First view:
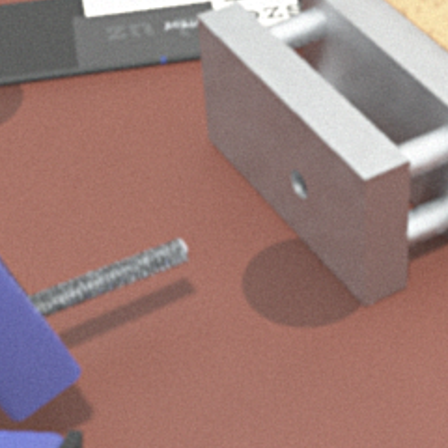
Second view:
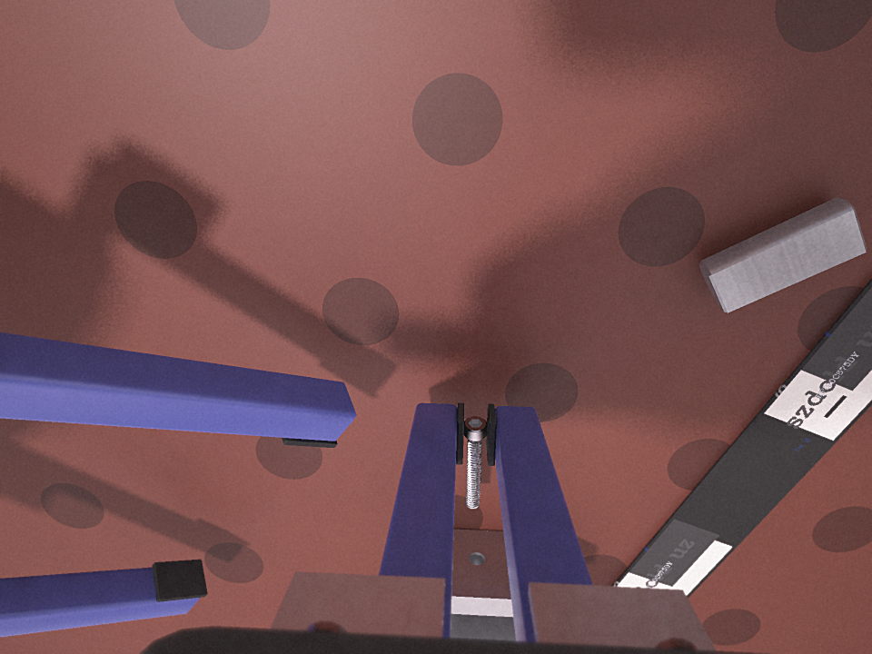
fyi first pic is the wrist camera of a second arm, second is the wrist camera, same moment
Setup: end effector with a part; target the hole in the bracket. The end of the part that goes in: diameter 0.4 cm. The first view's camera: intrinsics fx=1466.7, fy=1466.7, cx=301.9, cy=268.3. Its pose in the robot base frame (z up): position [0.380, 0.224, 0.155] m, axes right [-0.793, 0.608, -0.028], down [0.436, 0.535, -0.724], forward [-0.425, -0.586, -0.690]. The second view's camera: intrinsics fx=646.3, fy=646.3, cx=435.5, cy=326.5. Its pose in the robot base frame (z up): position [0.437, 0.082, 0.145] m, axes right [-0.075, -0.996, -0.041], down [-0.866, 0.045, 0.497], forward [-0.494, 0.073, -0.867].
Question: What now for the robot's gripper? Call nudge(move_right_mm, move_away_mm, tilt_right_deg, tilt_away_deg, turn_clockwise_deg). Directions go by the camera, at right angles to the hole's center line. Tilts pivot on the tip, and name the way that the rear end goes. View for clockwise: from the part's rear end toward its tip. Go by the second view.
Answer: nudge(2.4, -0.8, 2, 4, 0)
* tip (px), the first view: x=182, y=250
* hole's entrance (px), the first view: x=299, y=183
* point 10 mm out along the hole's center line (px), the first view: x=241, y=207
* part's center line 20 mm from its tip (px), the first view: x=57, y=298
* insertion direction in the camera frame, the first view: [0.85, -0.38, 0.36]
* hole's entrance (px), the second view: x=476, y=558
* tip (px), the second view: x=472, y=503
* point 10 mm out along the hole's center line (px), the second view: x=478, y=535
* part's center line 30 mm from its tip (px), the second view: x=475, y=425
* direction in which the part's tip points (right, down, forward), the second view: [0.01, 0.83, 0.56]
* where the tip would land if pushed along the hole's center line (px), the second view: x=468, y=555
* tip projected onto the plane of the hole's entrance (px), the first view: x=307, y=197
